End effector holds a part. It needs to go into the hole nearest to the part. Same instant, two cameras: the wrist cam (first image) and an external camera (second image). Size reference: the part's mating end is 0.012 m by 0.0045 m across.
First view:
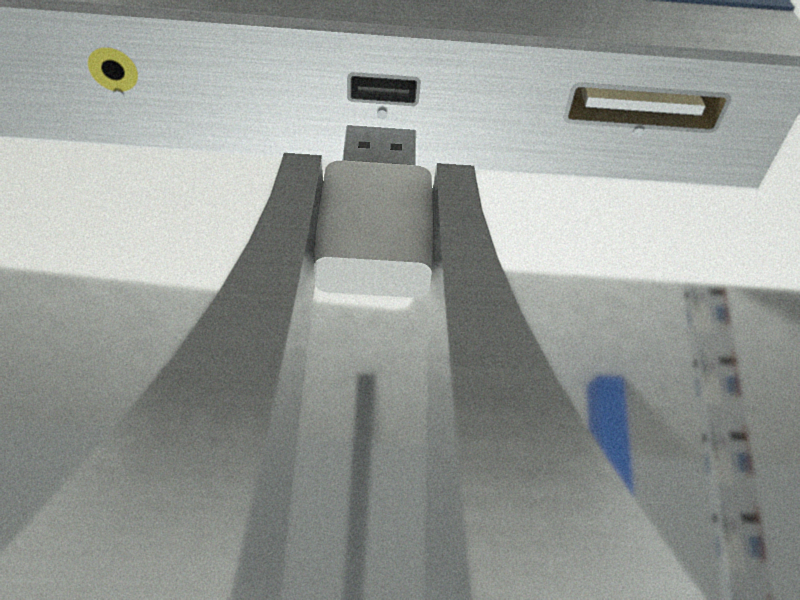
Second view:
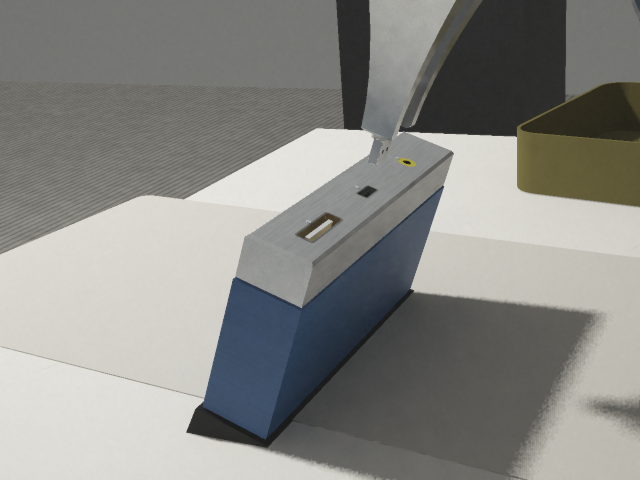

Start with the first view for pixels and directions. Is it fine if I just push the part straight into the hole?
Yes. It's lined up and straight, so guide it straight in.
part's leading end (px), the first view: (380, 137)
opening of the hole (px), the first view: (383, 89)
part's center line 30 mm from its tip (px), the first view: (373, 257)
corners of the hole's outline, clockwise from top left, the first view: (350, 75), (417, 80), (415, 103), (350, 98)
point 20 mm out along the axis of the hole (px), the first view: (379, 152)
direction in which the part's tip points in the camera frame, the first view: [0.02, -0.73, 0.68]
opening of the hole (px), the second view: (367, 191)
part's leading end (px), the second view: (376, 160)
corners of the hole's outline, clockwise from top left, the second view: (357, 193), (367, 185), (377, 189), (366, 197)
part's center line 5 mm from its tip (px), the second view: (379, 150)
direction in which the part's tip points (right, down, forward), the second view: [-0.24, 0.86, 0.45]
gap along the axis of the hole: 0.0157 m
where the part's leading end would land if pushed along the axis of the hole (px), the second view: (367, 191)
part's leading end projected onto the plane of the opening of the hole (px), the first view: (383, 88)
